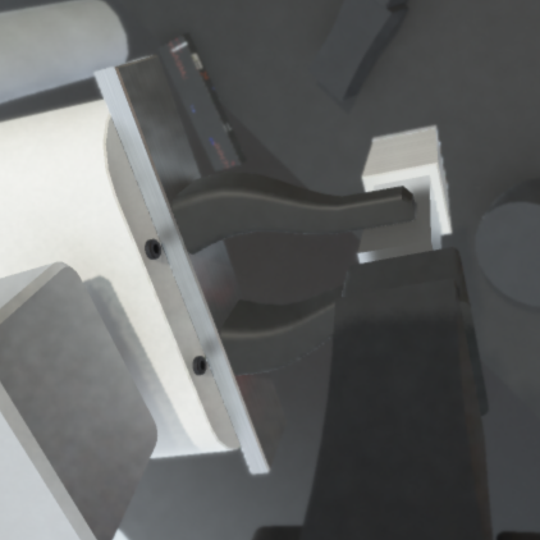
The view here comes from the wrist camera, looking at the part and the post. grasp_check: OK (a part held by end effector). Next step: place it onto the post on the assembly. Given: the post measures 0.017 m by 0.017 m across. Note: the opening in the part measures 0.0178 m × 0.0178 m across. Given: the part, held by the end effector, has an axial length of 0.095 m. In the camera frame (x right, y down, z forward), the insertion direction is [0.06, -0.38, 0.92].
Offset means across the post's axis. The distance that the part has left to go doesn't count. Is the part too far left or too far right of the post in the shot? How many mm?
Right, 3 mm
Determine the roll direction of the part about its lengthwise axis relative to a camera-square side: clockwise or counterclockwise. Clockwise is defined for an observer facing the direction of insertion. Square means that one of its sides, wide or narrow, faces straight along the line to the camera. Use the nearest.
Counterclockwise
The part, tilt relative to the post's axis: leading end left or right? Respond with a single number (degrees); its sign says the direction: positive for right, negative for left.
-1.4
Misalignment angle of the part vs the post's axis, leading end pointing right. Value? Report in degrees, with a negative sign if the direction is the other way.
-1.4
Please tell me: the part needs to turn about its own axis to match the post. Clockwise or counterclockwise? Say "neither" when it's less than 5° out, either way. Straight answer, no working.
neither
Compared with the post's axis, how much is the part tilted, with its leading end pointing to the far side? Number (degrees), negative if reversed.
2.1
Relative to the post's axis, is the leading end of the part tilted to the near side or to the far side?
Far side
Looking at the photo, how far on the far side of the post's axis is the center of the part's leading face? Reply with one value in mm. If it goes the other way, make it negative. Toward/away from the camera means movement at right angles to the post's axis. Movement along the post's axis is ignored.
-1
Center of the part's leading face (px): (412, 305)
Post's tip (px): (401, 279)
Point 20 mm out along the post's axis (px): (398, 327)
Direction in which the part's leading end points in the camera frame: [0.04, -0.35, 0.94]
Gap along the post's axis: 12 mm
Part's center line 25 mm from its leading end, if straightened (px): (409, 379)
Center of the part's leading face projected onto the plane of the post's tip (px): (413, 278)
